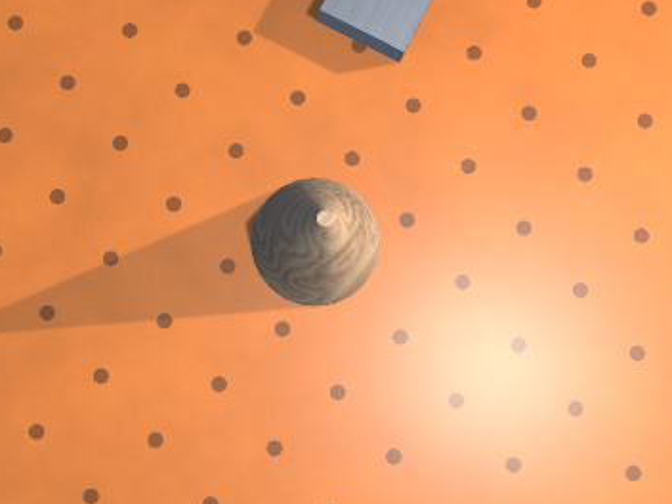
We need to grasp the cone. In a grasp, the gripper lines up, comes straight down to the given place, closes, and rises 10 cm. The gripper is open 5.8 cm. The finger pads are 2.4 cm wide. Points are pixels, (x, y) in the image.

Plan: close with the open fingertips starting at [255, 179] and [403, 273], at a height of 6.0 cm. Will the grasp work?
Yes.
